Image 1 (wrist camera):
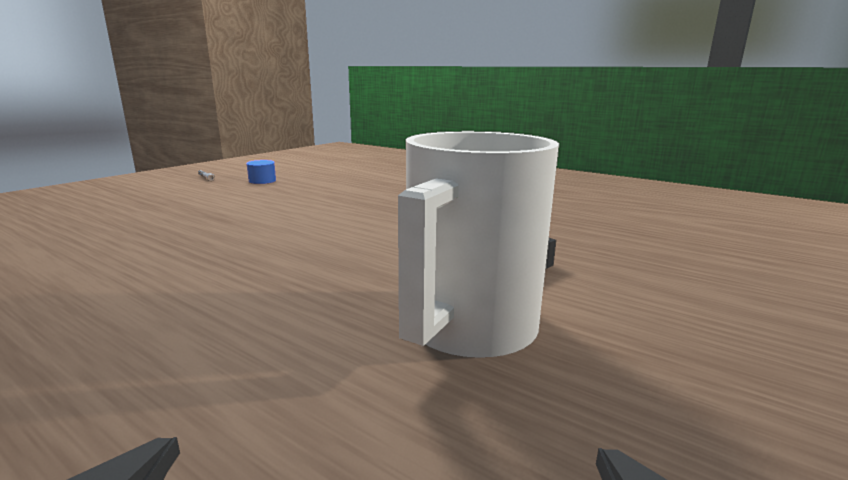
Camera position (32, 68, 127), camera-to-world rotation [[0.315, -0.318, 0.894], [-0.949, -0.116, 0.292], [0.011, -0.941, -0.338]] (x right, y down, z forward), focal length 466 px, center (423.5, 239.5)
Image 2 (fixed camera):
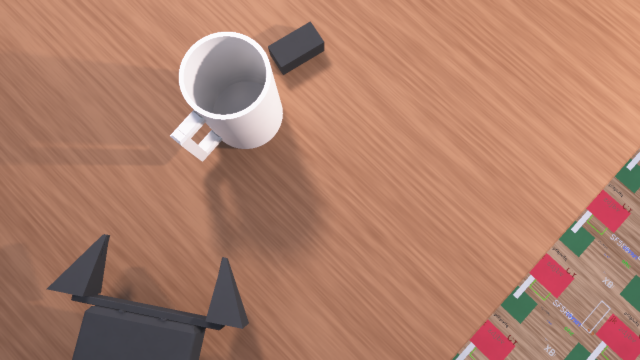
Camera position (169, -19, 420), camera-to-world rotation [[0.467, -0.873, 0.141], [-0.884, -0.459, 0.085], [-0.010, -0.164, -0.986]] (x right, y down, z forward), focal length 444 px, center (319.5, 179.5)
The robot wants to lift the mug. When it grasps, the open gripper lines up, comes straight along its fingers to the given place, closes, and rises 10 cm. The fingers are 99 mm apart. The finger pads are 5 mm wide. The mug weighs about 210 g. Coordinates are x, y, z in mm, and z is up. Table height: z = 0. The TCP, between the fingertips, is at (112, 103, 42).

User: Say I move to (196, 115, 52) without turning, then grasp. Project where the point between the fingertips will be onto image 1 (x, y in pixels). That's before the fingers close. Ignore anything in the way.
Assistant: (438, 271)

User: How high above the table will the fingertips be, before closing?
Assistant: 52 mm

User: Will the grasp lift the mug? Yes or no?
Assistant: No
